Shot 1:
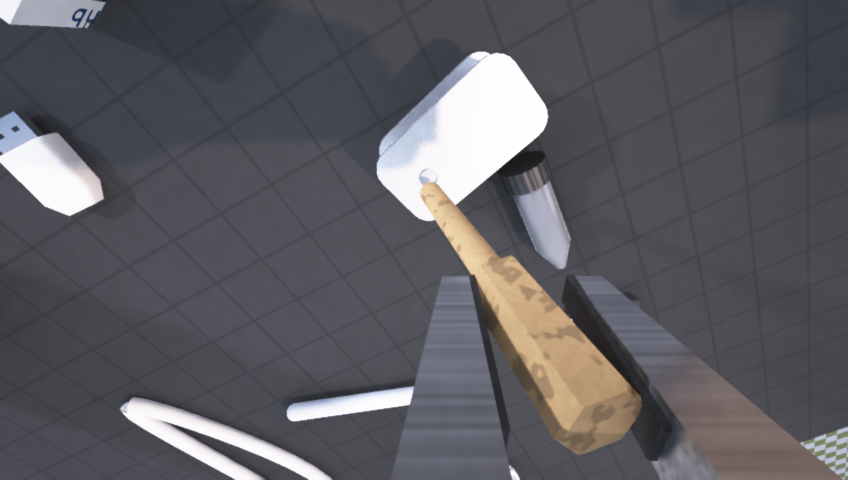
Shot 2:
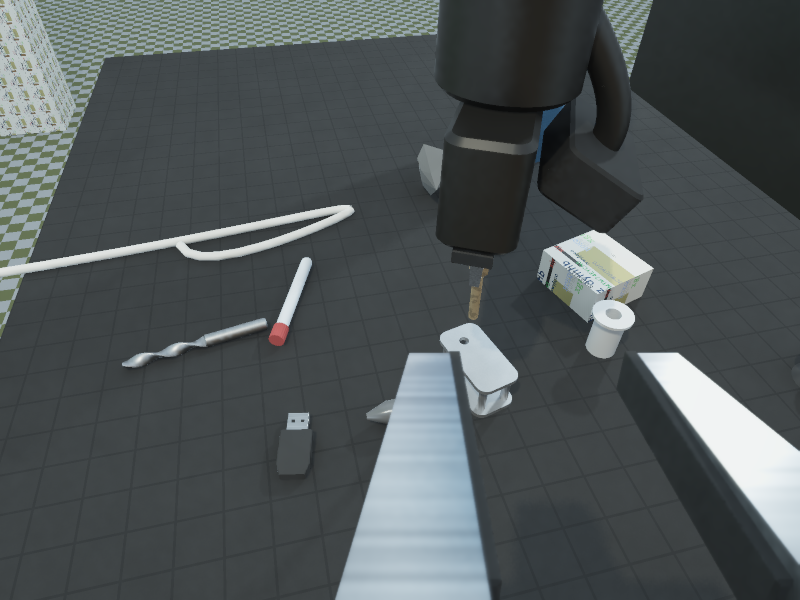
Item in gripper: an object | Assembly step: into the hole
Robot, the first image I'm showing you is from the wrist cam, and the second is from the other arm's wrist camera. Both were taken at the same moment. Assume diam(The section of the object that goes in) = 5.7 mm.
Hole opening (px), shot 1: (428, 177)
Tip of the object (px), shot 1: (430, 192)
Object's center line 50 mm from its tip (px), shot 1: (524, 317)
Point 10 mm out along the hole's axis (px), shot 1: (431, 188)
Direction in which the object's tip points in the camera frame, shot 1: [-0.25, -0.46, 0.85]
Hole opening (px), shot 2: (464, 340)
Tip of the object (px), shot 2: (473, 315)
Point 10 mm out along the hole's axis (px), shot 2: (465, 329)
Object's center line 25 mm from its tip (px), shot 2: (476, 289)
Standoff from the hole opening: 21 mm
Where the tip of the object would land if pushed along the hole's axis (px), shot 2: (469, 340)
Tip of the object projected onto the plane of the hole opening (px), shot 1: (424, 167)
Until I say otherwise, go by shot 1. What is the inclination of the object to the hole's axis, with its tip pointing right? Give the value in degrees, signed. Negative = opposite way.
-10
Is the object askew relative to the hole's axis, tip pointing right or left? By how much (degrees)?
Left, 10°
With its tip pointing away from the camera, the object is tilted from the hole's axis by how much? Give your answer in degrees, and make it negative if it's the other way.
-3
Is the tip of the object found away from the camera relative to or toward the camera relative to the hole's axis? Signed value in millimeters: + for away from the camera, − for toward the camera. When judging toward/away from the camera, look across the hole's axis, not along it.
-3
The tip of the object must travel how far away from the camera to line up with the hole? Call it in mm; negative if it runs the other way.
3
